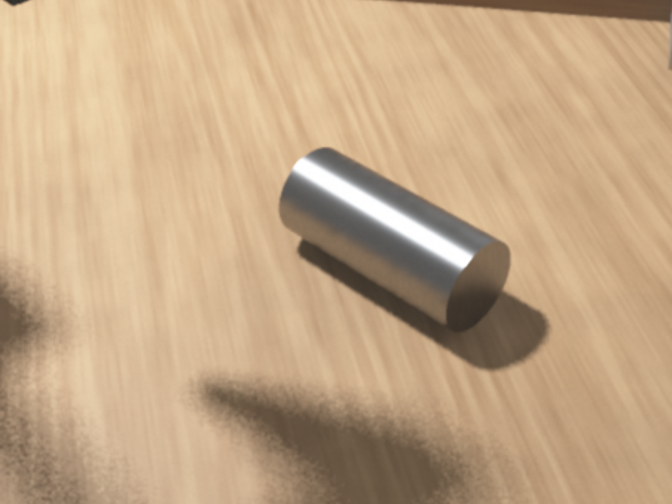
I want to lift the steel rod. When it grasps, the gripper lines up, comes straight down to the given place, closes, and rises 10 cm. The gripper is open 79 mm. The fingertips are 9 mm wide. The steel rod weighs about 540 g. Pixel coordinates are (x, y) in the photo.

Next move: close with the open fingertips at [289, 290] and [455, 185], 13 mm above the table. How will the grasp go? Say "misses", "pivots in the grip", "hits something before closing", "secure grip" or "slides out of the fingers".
secure grip
